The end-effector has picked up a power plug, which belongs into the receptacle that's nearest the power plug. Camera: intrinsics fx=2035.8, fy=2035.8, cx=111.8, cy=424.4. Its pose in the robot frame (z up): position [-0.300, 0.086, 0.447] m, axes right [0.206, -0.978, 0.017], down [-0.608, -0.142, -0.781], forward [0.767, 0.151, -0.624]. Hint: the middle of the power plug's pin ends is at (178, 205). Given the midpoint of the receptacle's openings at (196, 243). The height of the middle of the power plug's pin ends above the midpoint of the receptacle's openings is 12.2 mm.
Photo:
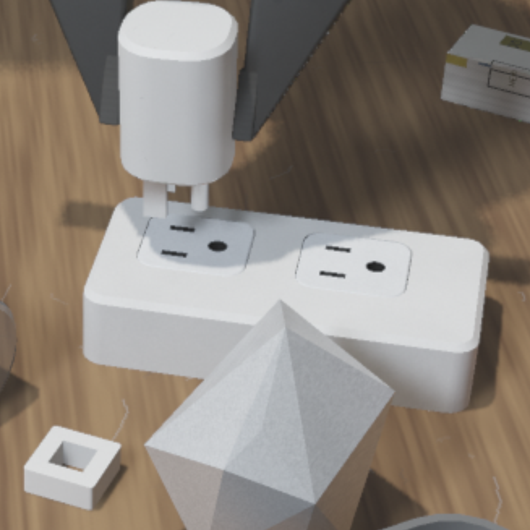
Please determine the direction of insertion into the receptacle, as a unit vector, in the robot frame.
[0.00, 0.00, -1.00]
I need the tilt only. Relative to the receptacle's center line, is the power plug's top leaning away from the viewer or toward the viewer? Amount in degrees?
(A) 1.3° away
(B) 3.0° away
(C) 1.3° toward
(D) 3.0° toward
D
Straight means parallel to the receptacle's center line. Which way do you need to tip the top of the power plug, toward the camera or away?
away
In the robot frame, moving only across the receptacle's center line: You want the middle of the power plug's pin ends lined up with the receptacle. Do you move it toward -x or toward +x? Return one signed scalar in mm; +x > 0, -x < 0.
+1
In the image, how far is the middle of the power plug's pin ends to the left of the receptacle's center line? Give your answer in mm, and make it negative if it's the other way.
+5
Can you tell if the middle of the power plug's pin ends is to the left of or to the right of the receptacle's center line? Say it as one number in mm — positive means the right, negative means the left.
-5
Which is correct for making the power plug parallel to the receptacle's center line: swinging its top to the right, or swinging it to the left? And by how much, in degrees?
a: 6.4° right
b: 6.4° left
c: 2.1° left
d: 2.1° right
d
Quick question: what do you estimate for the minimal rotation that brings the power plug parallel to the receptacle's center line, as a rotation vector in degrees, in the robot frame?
[2, 3, 0]
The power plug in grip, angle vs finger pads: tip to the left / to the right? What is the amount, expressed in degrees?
1.6° right
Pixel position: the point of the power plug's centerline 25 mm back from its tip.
(178, 127)
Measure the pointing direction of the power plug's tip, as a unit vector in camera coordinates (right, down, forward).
[0.02, 0.75, 0.66]
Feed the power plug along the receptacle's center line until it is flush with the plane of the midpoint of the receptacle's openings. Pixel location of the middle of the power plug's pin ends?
(176, 242)
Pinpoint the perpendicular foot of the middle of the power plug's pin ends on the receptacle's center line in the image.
(198, 206)
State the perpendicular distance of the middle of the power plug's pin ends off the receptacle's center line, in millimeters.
5
